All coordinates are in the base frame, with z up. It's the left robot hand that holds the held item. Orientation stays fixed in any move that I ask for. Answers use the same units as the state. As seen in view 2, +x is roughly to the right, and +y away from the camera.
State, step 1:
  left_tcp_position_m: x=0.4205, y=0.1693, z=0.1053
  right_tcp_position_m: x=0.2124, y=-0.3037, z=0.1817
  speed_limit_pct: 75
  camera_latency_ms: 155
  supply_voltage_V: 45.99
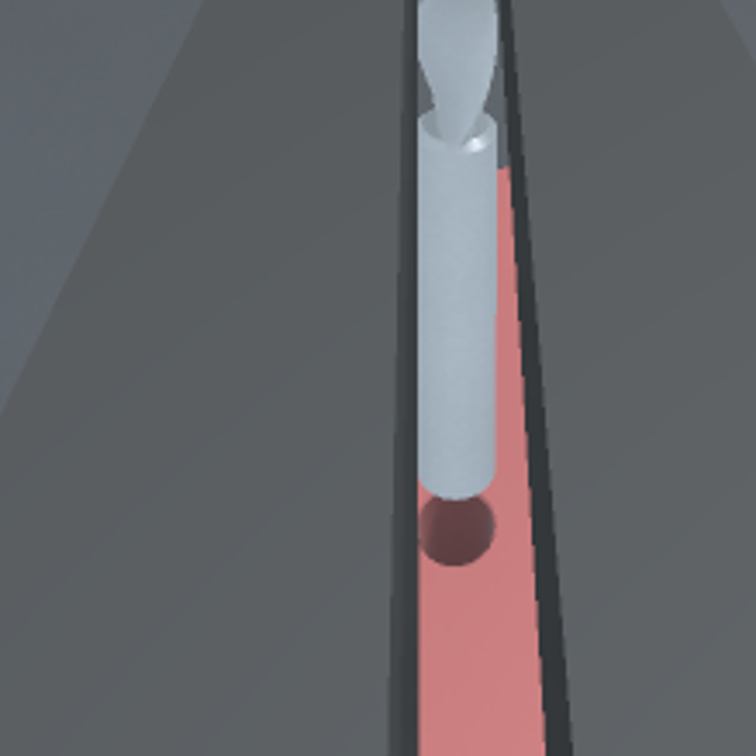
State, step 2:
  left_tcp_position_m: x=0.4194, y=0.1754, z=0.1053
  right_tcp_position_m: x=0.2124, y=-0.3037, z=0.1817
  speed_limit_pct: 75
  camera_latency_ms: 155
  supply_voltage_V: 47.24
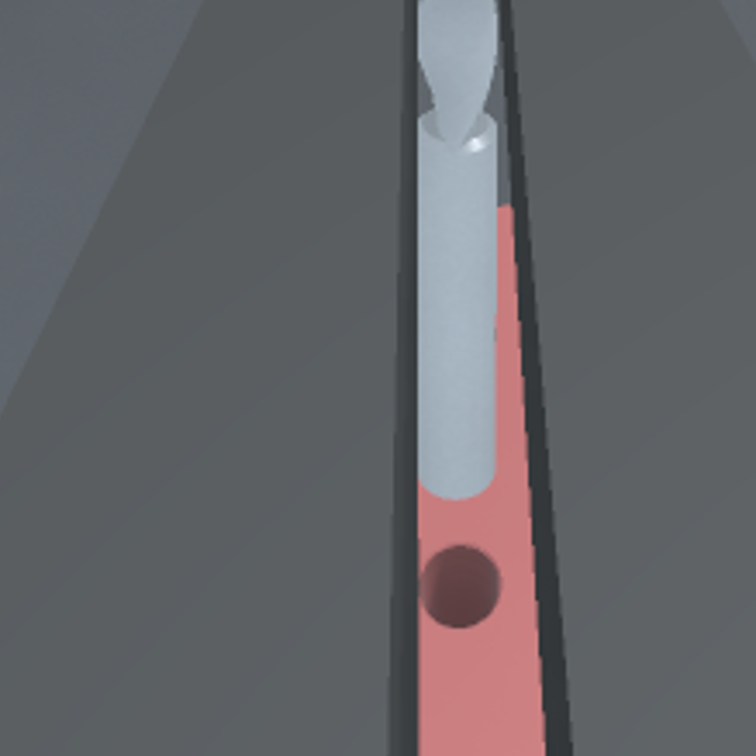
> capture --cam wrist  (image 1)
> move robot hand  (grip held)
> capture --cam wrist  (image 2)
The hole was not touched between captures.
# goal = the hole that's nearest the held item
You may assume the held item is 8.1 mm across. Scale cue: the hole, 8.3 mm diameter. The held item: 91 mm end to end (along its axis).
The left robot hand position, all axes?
x=0.4194, y=0.1754, z=0.1053

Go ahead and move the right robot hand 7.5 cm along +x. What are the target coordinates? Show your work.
Now at x=0.2124, y=-0.3037, z=0.1817
Move by x=0.0750, y=0.0000, z=0.0000
x: 0.2124 + 0.0750 = 0.2874
y: -0.3037 + 0.0000 = -0.3037
z: 0.1817 + 0.0000 = 0.1817
So: x=0.2874, y=-0.3037, z=0.1817
